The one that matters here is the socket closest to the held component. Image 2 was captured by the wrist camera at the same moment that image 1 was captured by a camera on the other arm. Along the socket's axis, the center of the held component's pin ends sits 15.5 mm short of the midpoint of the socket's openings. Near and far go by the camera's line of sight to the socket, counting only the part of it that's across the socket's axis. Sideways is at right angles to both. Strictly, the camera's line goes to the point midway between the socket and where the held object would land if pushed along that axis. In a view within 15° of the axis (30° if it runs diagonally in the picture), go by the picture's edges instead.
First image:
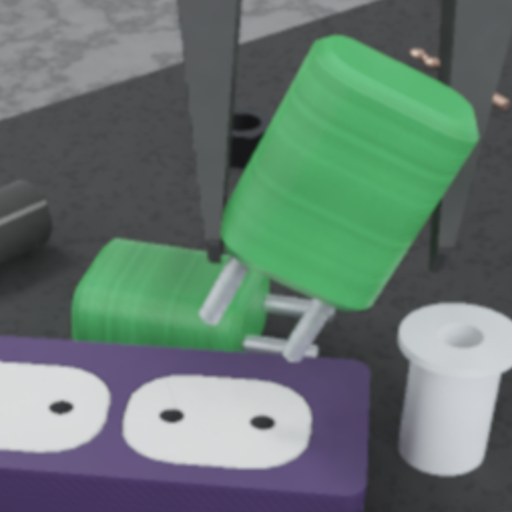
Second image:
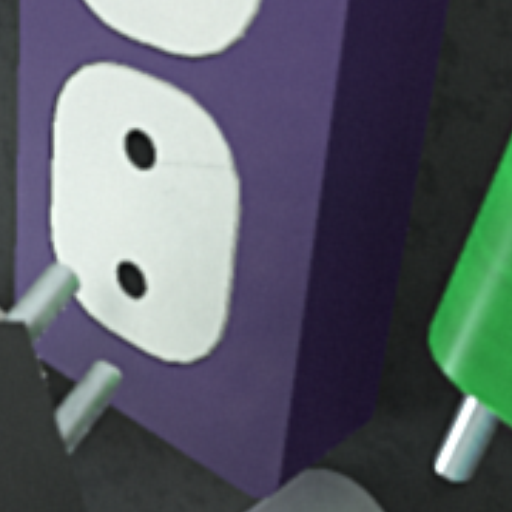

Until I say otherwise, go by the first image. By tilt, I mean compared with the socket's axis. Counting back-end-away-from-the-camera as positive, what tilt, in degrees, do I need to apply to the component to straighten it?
-4 degrees

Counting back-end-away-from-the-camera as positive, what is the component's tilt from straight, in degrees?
4 degrees

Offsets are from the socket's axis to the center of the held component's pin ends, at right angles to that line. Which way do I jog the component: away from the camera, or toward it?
toward

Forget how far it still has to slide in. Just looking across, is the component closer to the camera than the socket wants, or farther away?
farther away

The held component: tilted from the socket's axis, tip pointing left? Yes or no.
yes

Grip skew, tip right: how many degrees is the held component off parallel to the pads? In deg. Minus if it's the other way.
-25
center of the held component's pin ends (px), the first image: x=249, y=338
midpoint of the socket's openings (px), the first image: x=216, y=419
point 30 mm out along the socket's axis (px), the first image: x=222, y=294
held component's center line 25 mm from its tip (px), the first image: x=309, y=236
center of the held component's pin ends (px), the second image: x=90, y=324
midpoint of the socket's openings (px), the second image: x=135, y=216
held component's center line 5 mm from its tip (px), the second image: x=65, y=355
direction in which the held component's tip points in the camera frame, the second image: [0.61, -0.67, 0.42]
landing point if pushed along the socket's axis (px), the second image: x=177, y=276
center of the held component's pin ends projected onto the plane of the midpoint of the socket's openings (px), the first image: x=245, y=400

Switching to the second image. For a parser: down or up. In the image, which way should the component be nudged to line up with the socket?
up

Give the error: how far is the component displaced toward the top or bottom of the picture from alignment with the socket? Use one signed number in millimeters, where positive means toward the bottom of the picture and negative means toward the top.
+9.1 mm
